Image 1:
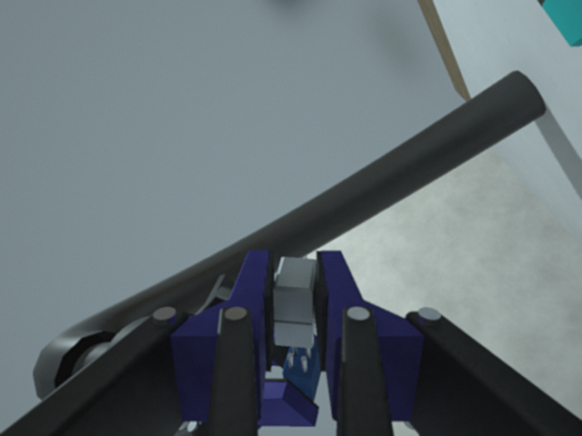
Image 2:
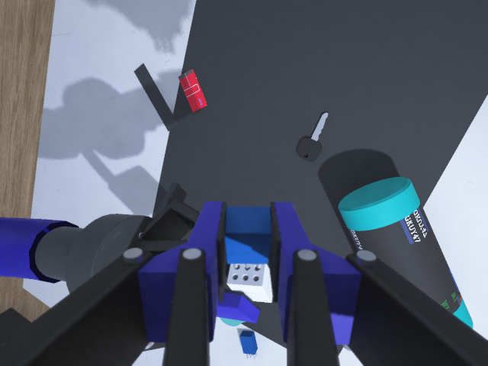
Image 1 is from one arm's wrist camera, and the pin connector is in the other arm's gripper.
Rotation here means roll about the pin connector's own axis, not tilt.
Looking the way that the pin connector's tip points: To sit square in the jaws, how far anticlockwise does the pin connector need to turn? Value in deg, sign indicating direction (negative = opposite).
0
